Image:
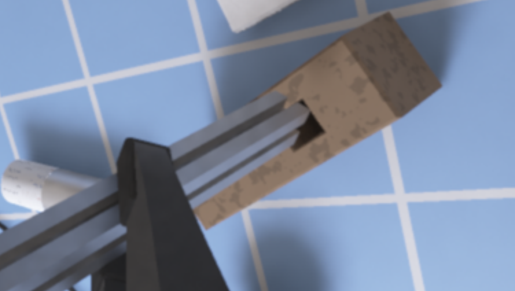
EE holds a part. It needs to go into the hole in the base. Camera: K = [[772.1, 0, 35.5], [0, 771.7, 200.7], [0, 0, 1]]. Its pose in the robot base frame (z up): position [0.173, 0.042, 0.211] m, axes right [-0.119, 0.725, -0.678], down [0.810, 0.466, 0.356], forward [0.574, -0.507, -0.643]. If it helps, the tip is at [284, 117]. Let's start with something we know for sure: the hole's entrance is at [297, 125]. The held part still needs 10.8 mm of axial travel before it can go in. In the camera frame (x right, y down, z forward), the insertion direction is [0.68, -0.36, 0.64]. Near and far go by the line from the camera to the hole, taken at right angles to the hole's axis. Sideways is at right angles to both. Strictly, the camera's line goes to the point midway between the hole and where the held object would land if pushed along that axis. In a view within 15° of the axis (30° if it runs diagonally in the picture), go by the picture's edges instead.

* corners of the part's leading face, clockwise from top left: [275, 90], [310, 110], [293, 144], [259, 124]
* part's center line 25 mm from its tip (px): [234, 146]
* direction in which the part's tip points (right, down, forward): [0.66, -0.33, 0.67]
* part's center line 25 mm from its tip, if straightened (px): [232, 148]
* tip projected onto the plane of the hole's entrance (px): [304, 105]
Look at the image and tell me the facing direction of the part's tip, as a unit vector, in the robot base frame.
[0.03, -0.01, -1.00]
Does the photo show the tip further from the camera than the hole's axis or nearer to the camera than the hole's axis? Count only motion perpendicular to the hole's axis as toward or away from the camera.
nearer
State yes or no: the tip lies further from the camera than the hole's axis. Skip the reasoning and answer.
no
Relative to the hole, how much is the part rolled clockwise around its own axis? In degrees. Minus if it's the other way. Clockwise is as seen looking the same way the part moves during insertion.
-28
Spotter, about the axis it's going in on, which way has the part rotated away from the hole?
Counterclockwise
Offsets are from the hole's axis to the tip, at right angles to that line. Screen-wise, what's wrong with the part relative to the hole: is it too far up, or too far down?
It's too far up on the screen.
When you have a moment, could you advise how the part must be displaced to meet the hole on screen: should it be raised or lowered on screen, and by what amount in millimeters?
Lowered, 3 mm
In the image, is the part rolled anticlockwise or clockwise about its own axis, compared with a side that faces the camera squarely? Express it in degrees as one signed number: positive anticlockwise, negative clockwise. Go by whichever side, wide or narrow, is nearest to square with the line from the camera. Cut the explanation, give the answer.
31
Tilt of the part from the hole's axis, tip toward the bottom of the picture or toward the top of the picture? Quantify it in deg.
1° down
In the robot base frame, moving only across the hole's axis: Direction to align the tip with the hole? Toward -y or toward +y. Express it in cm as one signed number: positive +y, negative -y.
0.0
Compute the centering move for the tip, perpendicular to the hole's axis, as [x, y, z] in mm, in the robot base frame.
[5.8, 0.1, 0.0]
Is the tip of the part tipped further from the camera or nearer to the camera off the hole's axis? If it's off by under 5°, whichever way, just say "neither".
neither
